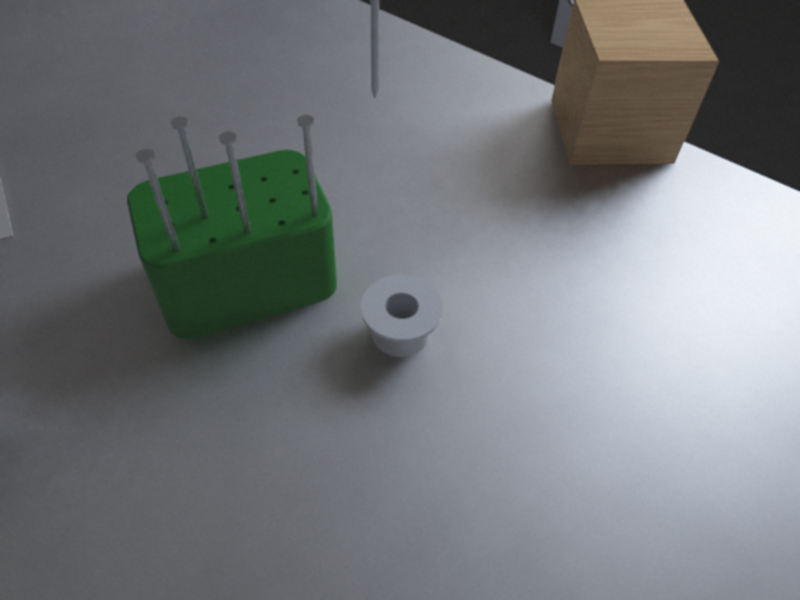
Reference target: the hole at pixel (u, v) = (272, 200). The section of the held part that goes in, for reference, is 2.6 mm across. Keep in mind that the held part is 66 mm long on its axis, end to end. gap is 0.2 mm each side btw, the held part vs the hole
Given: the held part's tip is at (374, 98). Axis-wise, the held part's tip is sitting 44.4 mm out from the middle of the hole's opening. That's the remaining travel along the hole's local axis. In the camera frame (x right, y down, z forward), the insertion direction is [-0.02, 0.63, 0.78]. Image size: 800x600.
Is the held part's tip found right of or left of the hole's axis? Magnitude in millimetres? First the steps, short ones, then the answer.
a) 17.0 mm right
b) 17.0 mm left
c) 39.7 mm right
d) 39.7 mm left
Lower end at (374, 98), hole at (272, 200)
Gap along the axis ≈ 44.4 mm
Pushed straight in, it lands at (375, 195)
Its miss has a component of 102.7 px right
Scale that way ≈ 2.59 px/mm
Offset = 102.7 / 2.59 = 39.7 mm
=> c

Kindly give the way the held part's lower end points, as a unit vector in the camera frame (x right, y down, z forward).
[-0.03, 0.63, 0.78]

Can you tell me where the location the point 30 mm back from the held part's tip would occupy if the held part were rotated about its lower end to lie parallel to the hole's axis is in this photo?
(374, 14)
